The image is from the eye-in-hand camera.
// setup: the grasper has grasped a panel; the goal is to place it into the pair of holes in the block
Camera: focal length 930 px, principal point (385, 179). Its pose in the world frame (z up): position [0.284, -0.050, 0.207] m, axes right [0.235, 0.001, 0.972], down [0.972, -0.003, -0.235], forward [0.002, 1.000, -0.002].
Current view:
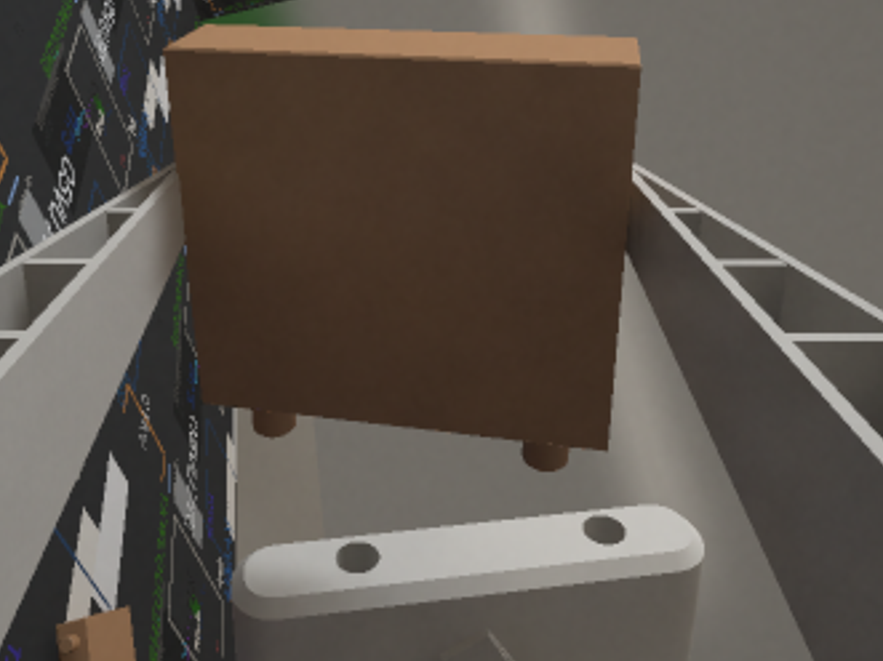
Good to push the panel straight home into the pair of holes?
No. Swing the panel's rear end 2 deg away from the viewer, pivoting on its leading end. Turn it 21 deg anticlockwise, as seen from its rear end. Shift the panel 14 mm to the right and 6 mm away from the viewer. Then slide it straight in.
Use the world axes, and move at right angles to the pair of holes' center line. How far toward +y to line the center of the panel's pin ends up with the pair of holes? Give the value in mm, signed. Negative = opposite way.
5
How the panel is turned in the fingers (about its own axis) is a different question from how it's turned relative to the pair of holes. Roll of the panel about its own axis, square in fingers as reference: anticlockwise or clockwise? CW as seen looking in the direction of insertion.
Clockwise
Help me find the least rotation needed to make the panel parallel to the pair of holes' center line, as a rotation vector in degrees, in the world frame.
[-1, 1, -2]
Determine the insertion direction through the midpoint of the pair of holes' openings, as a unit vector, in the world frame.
[0.92, 0.34, -0.22]
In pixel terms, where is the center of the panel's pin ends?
(405, 442)
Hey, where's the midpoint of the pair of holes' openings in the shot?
(483, 543)
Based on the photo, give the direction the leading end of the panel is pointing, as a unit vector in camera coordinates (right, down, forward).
[0.02, 0.93, 0.38]
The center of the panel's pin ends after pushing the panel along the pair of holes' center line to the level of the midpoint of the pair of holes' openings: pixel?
(405, 564)
